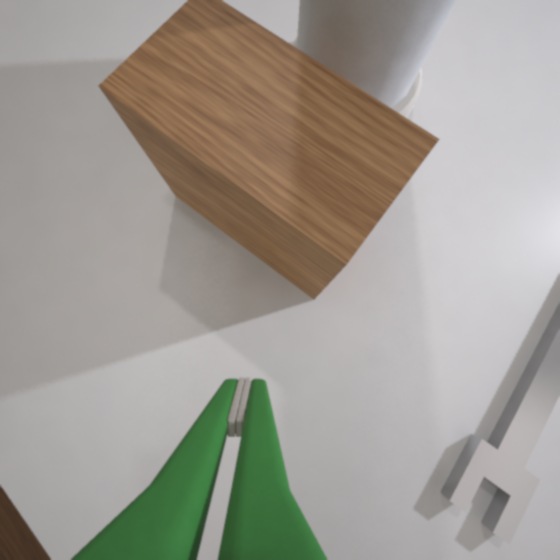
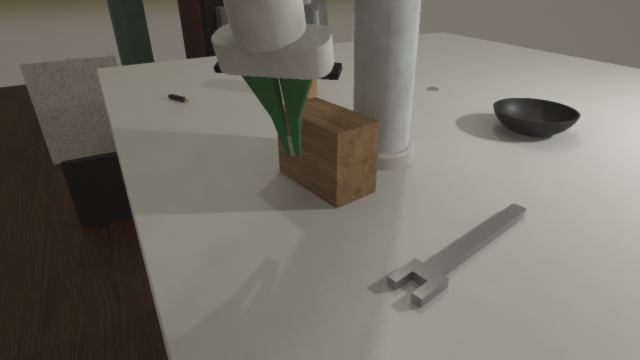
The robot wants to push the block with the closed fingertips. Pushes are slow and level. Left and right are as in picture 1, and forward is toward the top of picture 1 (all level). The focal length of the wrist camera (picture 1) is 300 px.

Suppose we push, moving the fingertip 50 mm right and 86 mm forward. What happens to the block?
It slides, and turns counterclockwise by about 40° (seen from above).

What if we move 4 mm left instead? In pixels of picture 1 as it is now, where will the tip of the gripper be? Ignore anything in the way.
(232, 384)

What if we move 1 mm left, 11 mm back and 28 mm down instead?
(250, 402)
